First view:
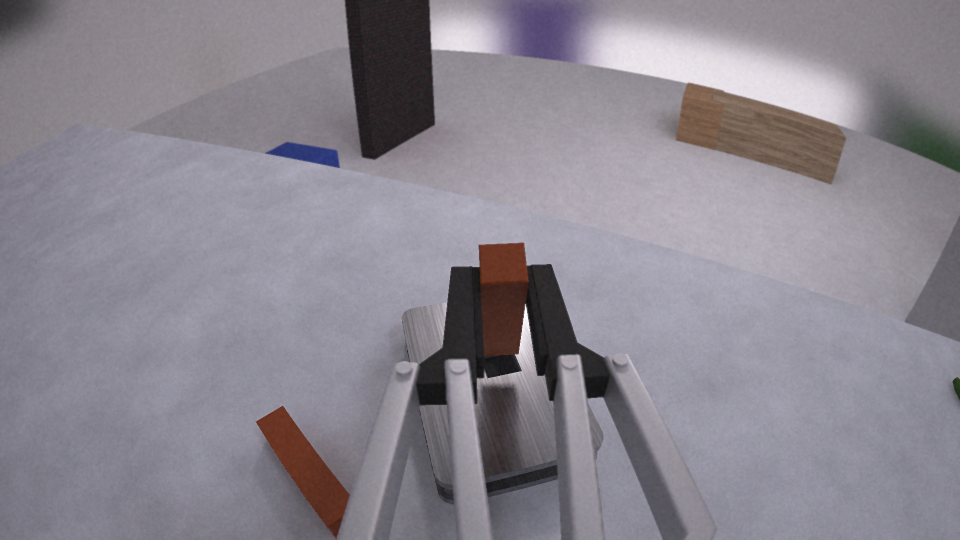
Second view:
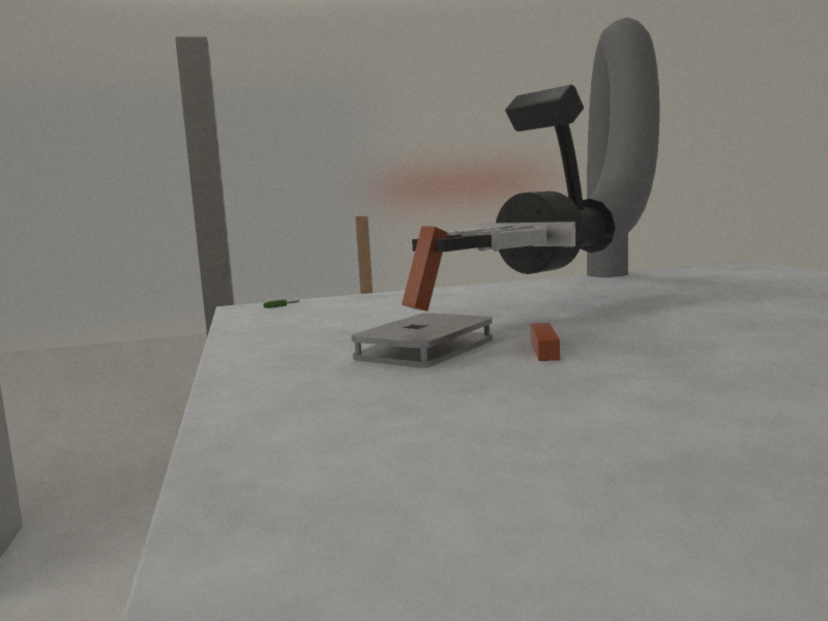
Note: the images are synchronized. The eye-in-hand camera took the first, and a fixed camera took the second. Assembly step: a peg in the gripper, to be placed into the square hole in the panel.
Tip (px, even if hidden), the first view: (500, 339)
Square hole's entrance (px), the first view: (499, 361)
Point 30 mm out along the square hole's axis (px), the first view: (501, 316)
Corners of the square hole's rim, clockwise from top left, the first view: (479, 353), (510, 347), (520, 370), (488, 377)
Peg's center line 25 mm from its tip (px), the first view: (501, 316)
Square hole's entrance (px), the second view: (415, 326)
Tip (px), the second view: (414, 308)
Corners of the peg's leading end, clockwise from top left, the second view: (402, 305), (414, 307), (427, 311), (414, 309)
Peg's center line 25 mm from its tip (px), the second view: (422, 278)
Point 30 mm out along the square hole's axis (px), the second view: (413, 290)
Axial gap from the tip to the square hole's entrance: 15.3 mm
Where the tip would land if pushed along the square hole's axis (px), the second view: (415, 326)
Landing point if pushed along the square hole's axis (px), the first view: (499, 361)

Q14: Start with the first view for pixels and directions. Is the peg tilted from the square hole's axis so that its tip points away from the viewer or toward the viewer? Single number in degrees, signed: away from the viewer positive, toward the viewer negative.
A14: 22

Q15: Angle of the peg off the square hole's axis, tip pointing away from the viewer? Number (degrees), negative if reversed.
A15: 22

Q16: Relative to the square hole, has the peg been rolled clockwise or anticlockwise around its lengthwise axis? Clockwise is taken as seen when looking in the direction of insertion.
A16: Clockwise

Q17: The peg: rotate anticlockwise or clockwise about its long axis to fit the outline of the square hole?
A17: Anticlockwise

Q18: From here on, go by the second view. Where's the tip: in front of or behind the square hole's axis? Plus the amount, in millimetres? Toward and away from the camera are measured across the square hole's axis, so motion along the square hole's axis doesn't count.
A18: In front, 0.1 mm

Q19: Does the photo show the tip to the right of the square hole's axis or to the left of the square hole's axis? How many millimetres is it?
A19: Left, 0.1 mm

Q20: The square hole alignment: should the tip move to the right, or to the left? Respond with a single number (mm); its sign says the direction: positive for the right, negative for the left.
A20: 0.1
